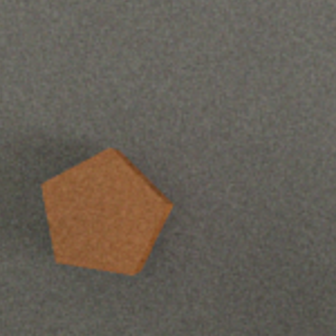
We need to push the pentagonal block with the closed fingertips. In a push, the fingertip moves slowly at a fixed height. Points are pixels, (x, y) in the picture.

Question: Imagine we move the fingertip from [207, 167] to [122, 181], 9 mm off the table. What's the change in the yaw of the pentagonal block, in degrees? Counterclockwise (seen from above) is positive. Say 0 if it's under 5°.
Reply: 13
